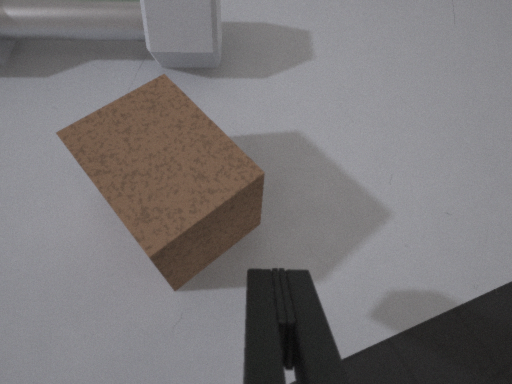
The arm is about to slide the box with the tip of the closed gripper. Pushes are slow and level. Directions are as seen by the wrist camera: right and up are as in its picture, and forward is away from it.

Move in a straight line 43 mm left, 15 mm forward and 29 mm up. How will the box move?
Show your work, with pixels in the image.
The push goes from (277, 287) to (168, 206).
In the image, it goes mostly left.
The center of mass is at (169, 183). Projected to the push's height, it's at (161, 161).
The push's line passes below the center of mass.
Pushing left, below the center of mass, turns it clockwise.
Answer: It slides, and turns clockwise by about 20° (seen from above).

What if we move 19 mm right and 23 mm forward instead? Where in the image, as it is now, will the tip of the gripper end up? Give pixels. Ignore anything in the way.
(319, 272)

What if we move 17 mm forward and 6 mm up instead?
(274, 261)

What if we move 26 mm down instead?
(277, 358)
